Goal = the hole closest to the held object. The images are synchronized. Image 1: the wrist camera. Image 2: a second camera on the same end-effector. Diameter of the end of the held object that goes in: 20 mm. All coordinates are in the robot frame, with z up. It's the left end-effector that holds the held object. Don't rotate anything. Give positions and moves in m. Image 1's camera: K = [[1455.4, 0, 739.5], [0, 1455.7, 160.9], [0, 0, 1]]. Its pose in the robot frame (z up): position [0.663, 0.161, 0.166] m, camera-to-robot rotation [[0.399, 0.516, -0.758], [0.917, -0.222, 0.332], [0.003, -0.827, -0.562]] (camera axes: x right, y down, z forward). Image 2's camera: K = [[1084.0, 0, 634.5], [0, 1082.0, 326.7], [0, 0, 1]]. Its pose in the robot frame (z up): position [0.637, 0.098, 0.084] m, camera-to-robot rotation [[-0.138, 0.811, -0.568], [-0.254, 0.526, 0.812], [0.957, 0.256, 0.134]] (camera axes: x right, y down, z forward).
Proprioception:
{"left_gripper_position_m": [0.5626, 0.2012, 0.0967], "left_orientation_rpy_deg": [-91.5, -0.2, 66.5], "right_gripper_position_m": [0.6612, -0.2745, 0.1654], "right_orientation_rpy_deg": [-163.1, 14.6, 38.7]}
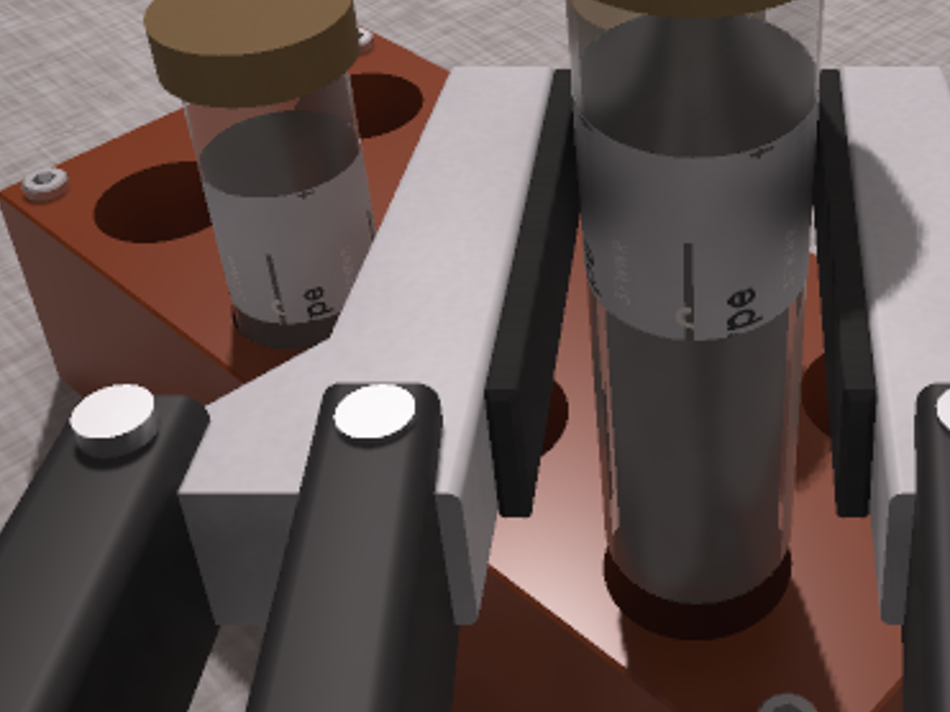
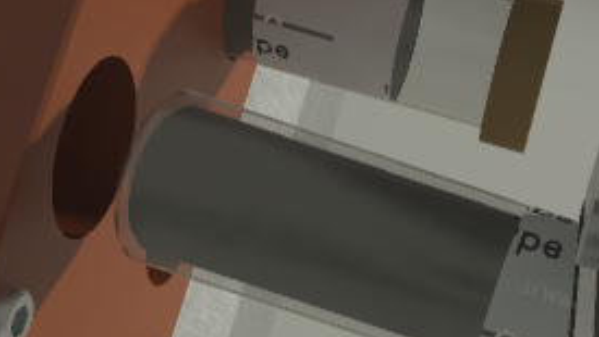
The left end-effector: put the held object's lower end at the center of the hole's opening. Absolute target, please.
[0.5612, 0.2016, 0.0895]
